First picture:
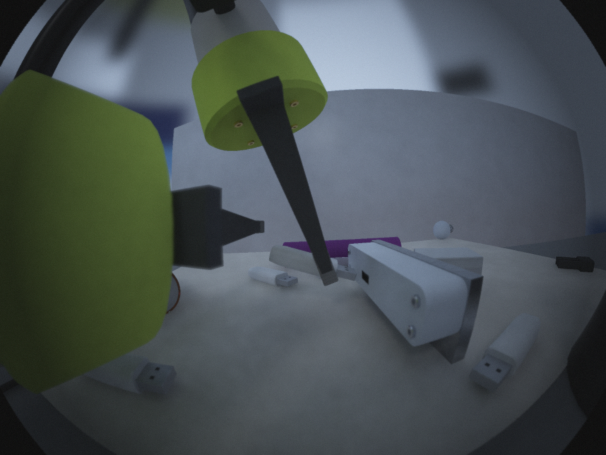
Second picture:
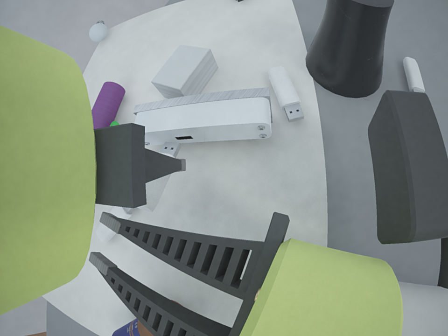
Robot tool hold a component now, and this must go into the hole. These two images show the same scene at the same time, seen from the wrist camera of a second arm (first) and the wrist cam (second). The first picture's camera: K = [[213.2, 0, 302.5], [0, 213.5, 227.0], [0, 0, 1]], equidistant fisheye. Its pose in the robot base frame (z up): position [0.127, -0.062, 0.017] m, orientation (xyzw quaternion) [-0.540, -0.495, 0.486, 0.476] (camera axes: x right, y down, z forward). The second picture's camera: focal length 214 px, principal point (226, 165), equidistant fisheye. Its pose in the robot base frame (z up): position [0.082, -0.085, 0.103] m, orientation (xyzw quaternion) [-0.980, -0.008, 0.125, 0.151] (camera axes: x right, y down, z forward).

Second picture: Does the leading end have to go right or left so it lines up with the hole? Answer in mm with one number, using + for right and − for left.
7
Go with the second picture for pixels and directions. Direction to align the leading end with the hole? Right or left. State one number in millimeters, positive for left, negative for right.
-7
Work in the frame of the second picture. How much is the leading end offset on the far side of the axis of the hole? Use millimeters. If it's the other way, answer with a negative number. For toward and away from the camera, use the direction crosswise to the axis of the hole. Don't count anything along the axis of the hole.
4
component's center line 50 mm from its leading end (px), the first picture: (274, 253)
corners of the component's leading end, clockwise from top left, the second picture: (165, 141), (179, 142), (181, 146), (167, 145)
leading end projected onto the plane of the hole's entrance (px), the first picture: (361, 273)
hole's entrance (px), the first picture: (365, 277)
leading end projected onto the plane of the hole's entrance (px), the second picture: (174, 138)
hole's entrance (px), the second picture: (183, 137)
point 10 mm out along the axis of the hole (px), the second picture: (182, 151)
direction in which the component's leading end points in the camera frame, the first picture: [0.96, 0.25, -0.10]
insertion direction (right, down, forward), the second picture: [0.05, -0.95, 0.29]
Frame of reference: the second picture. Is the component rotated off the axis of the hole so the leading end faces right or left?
right
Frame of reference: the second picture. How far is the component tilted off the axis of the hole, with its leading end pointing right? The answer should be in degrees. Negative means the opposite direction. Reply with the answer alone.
16
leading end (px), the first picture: (354, 274)
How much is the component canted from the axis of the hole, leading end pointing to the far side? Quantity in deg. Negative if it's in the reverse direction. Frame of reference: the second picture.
11
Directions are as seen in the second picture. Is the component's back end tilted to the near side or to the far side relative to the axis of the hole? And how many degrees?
near side, 11 degrees
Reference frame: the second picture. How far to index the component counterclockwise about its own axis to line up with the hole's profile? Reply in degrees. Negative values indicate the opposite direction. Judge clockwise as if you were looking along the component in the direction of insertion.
1
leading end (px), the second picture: (173, 144)
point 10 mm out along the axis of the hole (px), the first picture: (348, 279)
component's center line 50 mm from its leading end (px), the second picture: (143, 206)
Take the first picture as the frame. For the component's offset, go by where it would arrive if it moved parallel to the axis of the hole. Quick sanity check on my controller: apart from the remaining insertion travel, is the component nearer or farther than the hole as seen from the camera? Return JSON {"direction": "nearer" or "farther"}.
{"direction": "farther"}
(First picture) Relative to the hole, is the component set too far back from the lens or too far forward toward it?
Too far back from the lens, 8 mm.
